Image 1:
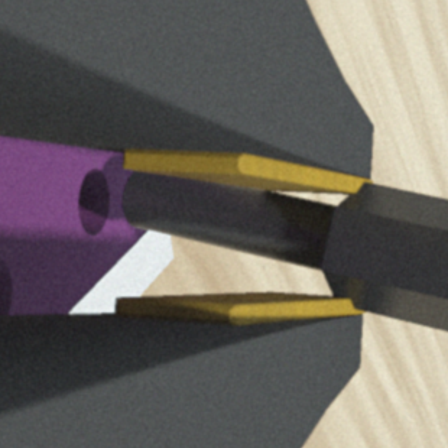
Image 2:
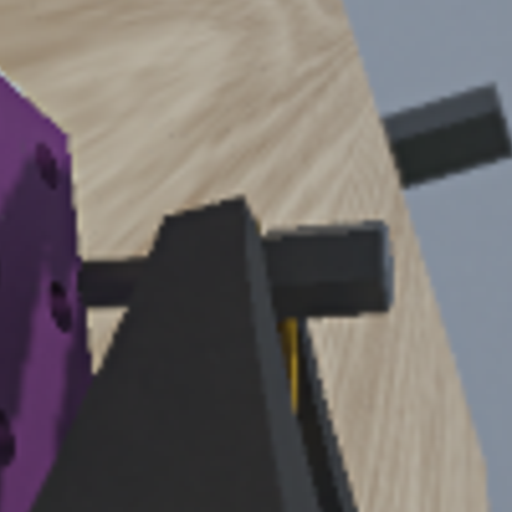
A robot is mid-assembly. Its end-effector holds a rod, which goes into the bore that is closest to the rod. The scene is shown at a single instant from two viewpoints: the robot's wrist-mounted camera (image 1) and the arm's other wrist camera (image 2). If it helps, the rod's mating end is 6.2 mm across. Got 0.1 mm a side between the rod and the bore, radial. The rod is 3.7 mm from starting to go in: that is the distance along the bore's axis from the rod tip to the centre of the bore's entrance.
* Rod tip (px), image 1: (138, 194)
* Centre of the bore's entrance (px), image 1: (94, 201)
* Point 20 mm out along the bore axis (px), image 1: (291, 212)
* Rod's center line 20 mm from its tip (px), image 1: (322, 236)
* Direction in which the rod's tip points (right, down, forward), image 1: [-0.91, -0.20, 0.37]
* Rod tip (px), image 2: (85, 284)
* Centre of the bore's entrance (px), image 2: (60, 306)
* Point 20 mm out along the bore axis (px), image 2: (212, 268)
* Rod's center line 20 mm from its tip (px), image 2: (245, 276)
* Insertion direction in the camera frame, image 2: [-0.94, 0.30, 0.18]
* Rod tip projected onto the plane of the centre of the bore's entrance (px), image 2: (58, 291)
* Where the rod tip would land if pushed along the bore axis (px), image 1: (103, 193)

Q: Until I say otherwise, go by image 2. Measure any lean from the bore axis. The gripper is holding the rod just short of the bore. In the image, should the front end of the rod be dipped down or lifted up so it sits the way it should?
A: down

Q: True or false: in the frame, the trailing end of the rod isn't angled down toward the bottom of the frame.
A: False

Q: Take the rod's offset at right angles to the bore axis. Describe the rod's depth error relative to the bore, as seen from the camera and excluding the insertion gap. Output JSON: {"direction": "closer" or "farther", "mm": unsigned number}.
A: {"direction": "farther", "mm": 0.7}

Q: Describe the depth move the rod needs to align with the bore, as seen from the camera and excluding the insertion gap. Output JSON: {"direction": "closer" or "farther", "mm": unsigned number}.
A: {"direction": "closer", "mm": 0.7}
